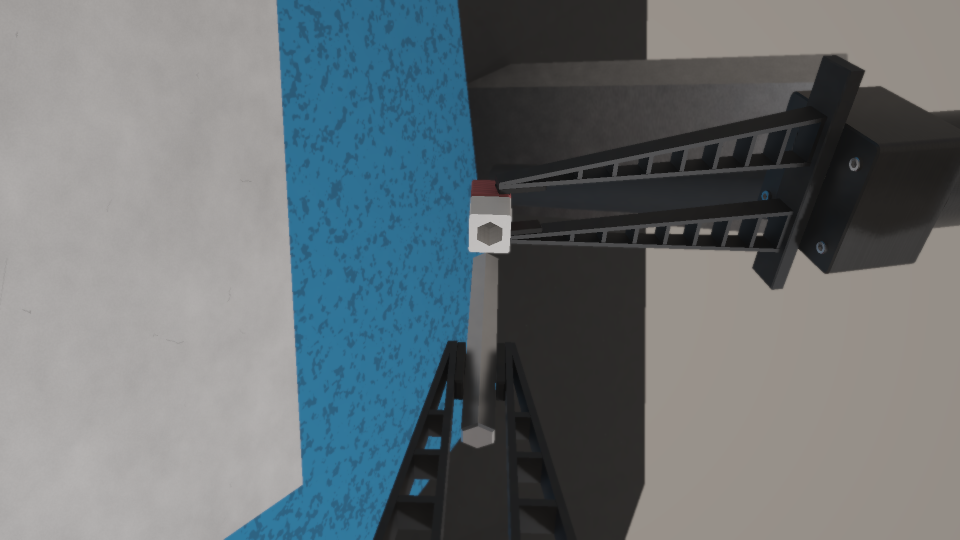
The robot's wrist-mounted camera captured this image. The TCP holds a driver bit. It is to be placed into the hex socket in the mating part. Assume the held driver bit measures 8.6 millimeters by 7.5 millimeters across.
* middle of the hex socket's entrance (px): (489, 234)
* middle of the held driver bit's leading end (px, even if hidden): (485, 263)
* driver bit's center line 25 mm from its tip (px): (483, 317)
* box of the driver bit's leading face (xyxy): [474, 253, 496, 272]
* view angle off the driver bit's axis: 36°
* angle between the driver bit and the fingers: 9°
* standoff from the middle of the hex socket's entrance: 17.3 mm
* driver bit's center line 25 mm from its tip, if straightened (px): (483, 317)
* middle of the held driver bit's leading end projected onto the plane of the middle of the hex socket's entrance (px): (486, 231)

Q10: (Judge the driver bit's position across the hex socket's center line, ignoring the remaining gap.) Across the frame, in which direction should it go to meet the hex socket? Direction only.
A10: right

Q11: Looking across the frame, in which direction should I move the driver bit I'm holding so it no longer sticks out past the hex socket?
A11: To the right.

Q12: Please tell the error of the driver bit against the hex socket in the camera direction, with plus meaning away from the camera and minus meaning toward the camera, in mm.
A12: -0.9 mm

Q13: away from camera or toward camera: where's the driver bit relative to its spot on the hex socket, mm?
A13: toward camera, 0.9 mm

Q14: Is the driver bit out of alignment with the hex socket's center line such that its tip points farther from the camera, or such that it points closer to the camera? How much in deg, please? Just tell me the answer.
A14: 0°

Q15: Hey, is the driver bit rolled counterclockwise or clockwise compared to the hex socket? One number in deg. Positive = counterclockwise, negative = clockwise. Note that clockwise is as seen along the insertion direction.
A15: 0

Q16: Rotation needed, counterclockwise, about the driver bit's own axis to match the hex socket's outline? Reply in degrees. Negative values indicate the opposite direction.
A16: 0
